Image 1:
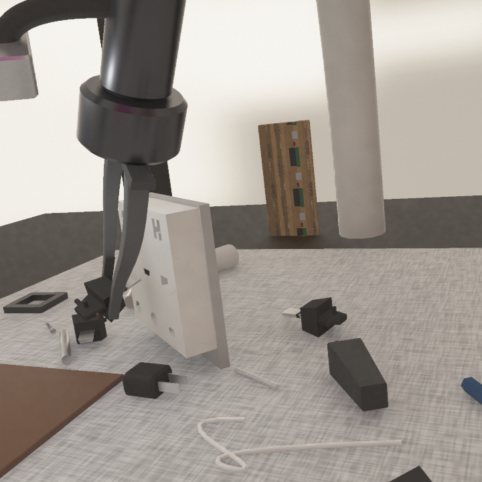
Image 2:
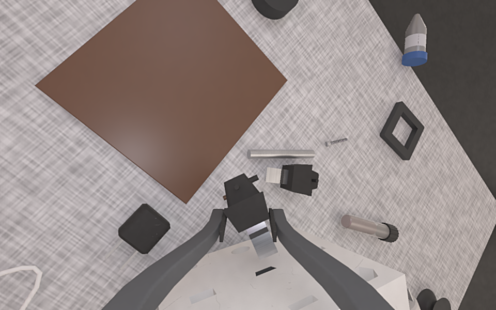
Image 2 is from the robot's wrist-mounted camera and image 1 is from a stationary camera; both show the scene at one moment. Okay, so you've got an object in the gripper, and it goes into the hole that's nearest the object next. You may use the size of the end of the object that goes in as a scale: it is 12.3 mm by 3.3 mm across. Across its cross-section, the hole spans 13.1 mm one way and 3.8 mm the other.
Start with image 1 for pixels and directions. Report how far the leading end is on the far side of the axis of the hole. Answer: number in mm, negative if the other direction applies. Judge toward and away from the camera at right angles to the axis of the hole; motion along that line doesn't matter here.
6.2

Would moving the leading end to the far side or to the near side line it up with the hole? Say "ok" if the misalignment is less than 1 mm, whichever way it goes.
near side

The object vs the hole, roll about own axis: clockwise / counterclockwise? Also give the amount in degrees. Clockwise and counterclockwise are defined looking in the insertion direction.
clockwise, 25°

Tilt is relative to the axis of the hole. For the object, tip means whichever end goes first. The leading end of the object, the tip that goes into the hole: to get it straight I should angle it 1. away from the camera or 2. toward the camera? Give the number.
2

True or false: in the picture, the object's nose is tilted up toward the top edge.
True

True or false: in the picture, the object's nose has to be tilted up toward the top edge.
False

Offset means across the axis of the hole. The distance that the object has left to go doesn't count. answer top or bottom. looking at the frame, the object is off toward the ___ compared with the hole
bottom

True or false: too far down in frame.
True
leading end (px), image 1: (137, 276)
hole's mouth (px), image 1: (146, 272)
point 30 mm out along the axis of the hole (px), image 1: (108, 281)
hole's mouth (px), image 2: (264, 270)
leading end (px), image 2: (269, 255)
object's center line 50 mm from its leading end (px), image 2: (235, 181)
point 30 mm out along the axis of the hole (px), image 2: (256, 221)
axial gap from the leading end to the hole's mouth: 6.3 mm
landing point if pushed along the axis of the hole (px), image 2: (270, 265)
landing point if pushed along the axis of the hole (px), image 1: (144, 274)

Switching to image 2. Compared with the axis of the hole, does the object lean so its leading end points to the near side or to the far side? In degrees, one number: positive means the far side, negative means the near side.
-13

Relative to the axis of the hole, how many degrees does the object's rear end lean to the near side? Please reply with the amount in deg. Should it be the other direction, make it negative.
-13
